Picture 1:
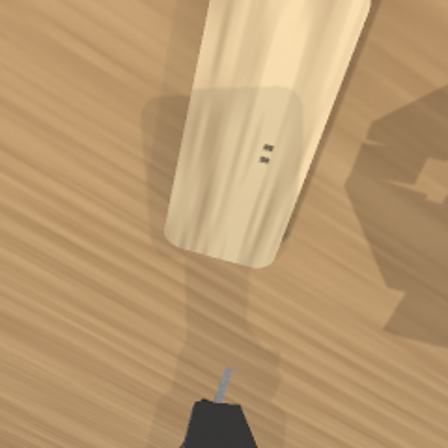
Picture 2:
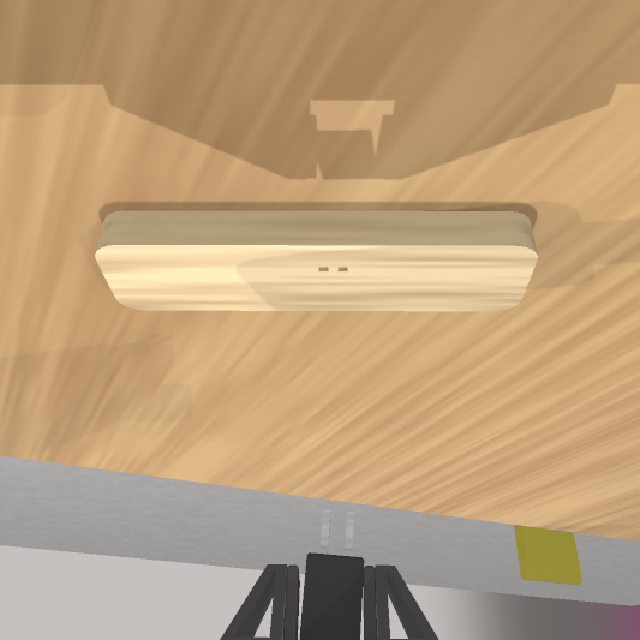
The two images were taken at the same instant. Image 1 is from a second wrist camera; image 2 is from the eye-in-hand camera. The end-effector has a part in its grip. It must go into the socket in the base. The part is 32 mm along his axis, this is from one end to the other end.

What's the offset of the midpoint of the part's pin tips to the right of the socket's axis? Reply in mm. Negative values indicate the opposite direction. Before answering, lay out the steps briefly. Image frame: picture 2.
Leading end at (339, 508), socket at (333, 269)
Gap along the axis ≈ 40.6 mm
Pushed straight in, it lands at (340, 269)
Its miss has a component of 7.0 px to the right
Scale that way ≈ 5.49 px/mm
Offset = 7.0 / 5.49 = 1.3 mm
Answer: 1.3

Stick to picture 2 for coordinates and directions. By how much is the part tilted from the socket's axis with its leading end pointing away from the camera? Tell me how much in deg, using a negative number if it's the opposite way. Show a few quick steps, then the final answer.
Leading end at (339, 508)
10 mm back along its center line: (333, 586)
If it were straight, that would be at (338, 586)
The difference has a component of 1.6 px further from the camera
At about 1.27 px/mm, that's 1.6 / 1.27 = 1.3 mm
Its back end leans asin(1.3 / 10) = 7° that way, so its leading end points nearer to the camera
Answer: -7

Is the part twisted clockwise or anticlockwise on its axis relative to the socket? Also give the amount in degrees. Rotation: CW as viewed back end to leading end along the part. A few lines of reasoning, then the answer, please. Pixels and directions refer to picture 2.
Across its leading end, its midline runs from (323, 506) to (354, 509)
Matched to the socket, that would run from (323, 506) to (354, 509)
So it's rolled about 0°
Answer: 0 deg

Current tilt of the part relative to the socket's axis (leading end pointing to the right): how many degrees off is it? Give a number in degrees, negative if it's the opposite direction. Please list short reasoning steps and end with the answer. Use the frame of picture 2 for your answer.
Leading end at (339, 508)
10 mm back along its center line: (333, 586)
If it were straight, that would be at (338, 586)
The difference has a component of 5.2 px to the left
At about 7.24 px/mm, that's 5.2 / 7.24 = 0.7 mm
Its back end leans asin(0.7 / 10) = 4° that way, so its leading end points to the right
Answer: 4
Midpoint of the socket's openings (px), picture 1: (266, 154)
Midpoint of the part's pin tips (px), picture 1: (226, 376)
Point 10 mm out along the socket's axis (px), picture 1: (258, 198)
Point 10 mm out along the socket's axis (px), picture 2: (332, 319)
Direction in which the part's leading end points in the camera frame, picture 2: [0.08, -0.85, 0.52]
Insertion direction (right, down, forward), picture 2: [0.01, -0.78, 0.62]
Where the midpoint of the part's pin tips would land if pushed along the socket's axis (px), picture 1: (266, 159)

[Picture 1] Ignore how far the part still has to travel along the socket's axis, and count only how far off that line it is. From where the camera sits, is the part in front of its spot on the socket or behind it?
behind

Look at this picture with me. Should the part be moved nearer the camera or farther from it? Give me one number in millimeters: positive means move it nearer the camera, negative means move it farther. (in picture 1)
+1.3 mm
